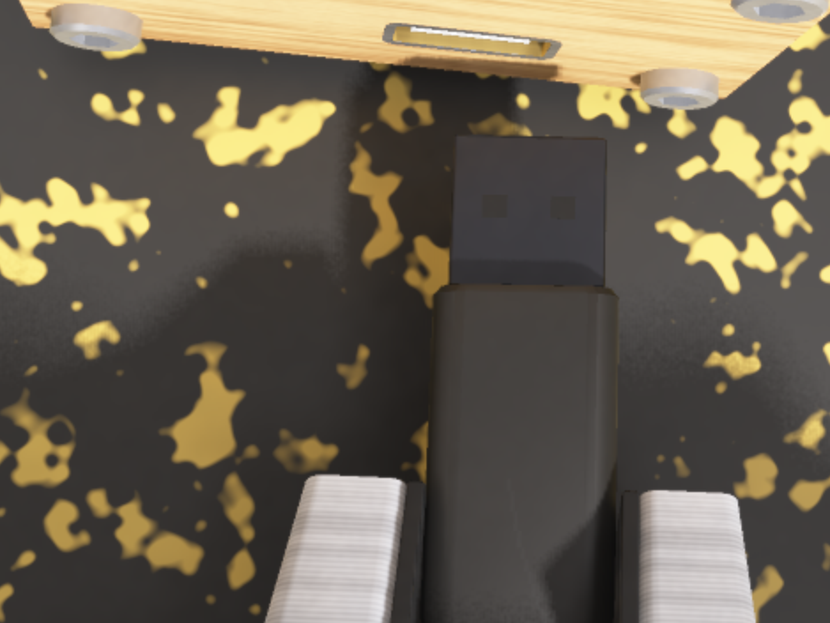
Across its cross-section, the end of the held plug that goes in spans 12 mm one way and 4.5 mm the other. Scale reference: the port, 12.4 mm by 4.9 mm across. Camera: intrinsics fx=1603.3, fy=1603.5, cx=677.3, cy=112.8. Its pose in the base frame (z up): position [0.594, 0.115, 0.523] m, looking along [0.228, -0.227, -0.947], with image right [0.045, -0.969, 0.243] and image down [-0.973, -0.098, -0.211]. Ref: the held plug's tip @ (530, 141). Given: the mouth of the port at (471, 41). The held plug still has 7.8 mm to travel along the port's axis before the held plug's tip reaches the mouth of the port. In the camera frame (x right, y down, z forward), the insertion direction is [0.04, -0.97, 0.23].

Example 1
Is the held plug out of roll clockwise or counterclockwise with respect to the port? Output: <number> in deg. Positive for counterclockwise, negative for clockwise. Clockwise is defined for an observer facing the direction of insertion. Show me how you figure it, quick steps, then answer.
Across its tip, its midline runs from (454, 139) to (605, 143)
Matched to the port, that would run from (455, 136) to (604, 145)
So it's rolled about 9° counterclockwise
=> 9
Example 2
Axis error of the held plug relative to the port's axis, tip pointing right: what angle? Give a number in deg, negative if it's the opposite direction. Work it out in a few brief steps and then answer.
Tip at (530, 141)
30 mm back along its center line: (520, 529)
If it were straight, that would be at (504, 529)
The difference has a component of 15.5 px right
At about 13.29 px/mm, that's 15.5 / 13.29 = 1.2 mm
Its back end leans asin(1.2 / 30) = 2° that way, so its tip points left
=> -2
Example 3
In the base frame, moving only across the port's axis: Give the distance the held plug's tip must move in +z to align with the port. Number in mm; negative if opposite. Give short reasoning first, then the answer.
Move right ≈ -5.2 mm, along [0.00, -0.99, 0.12]
Move away from the camera ≈ -0.3 mm, along [0.00, -0.12, -0.99]
z: -5.2 × 0.12 + -0.3 × -0.99 = -0.3 mm
=> -0.3
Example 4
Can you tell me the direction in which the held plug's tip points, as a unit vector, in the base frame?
[1.00, 0.04, -0.01]
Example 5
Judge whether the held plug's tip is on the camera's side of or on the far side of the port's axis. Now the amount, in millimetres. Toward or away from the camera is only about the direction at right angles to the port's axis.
far side, 0.3 mm
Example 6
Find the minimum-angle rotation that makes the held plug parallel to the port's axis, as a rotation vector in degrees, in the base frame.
[0, -1, -2]
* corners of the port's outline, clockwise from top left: (396, 25), (552, 42), (542, 57), (391, 40)
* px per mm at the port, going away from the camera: 3.3
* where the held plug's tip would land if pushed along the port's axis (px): (537, 47)
